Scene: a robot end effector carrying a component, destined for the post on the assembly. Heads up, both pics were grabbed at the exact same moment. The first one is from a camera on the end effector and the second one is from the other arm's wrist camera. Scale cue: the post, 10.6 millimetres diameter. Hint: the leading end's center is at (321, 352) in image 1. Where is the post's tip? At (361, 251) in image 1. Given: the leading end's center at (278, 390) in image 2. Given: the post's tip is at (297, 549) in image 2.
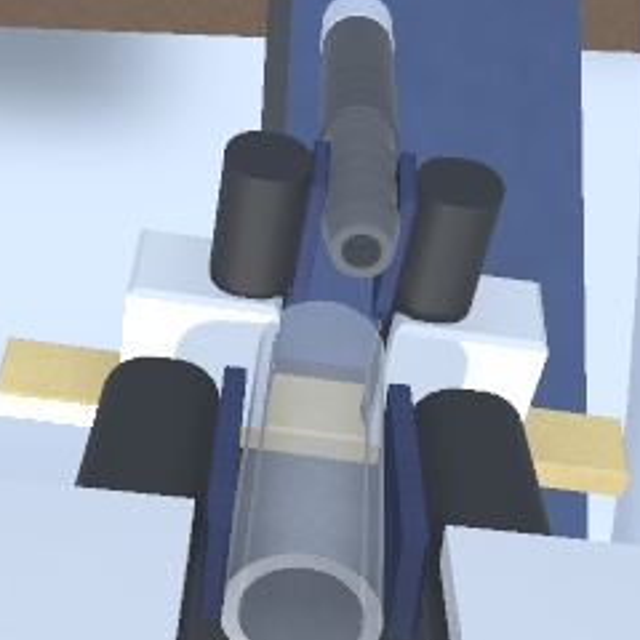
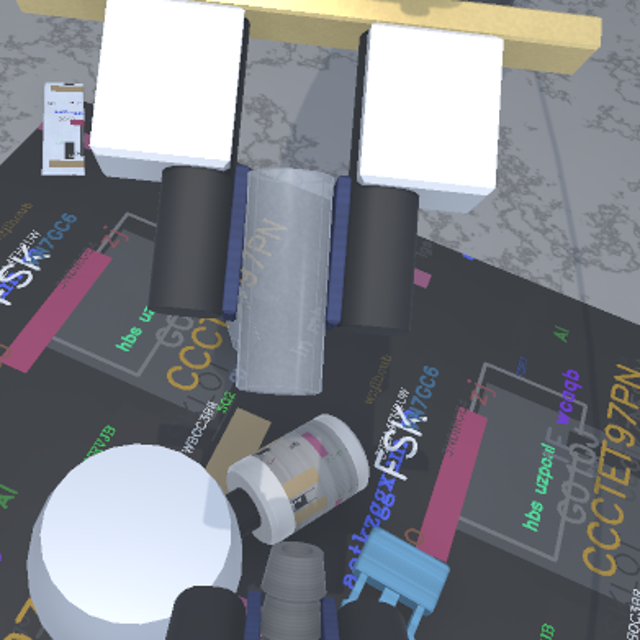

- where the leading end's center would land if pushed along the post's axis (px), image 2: (264, 539)
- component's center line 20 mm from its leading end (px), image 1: (310, 486)
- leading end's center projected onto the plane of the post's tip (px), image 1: (324, 222)

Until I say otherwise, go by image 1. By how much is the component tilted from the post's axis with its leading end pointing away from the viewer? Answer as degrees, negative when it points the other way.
1
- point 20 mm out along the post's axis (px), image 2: (309, 426)
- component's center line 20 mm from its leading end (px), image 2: (285, 267)
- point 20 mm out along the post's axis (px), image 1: (363, 355)

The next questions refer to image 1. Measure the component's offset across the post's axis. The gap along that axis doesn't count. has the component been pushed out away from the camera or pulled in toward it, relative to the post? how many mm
pulled in toward the camera, 4.4 mm

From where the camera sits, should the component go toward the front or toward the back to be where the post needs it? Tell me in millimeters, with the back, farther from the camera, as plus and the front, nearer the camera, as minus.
+4.4 mm

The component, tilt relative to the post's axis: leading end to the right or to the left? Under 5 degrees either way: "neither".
neither

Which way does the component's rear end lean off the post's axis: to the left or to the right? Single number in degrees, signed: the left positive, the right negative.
2
